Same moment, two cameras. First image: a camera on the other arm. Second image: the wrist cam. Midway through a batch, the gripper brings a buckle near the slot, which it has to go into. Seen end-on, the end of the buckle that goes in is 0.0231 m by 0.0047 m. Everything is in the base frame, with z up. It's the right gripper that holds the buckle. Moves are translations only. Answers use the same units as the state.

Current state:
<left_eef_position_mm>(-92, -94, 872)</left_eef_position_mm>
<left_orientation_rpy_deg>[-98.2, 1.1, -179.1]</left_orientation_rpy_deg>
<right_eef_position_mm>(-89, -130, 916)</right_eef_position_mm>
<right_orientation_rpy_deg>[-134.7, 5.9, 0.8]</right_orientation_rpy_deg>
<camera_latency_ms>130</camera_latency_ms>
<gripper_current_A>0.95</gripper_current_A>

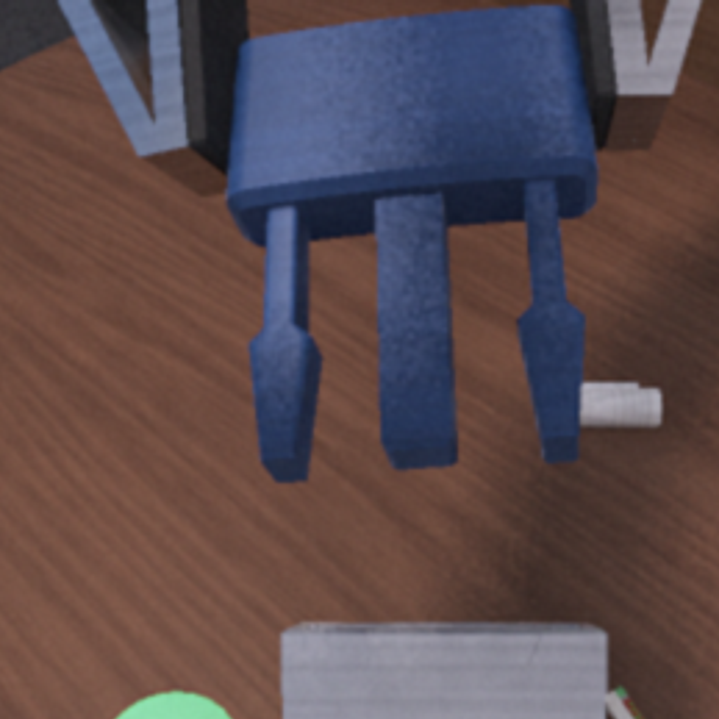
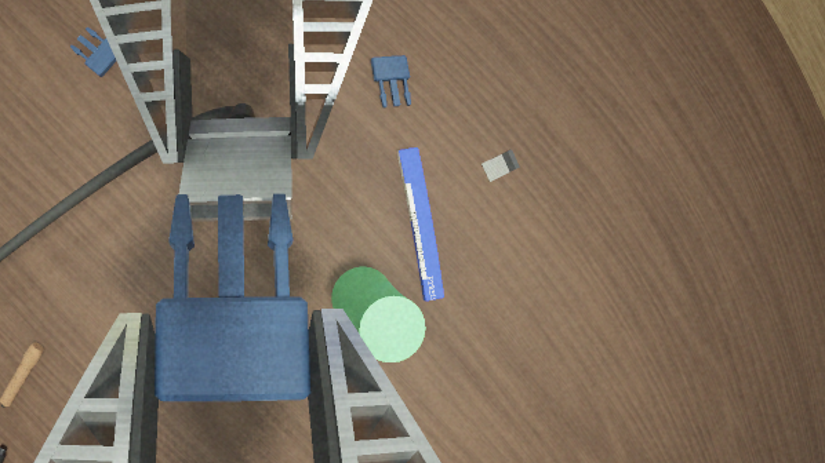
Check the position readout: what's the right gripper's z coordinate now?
916 mm
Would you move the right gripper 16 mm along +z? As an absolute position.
(-89, -130, 932)
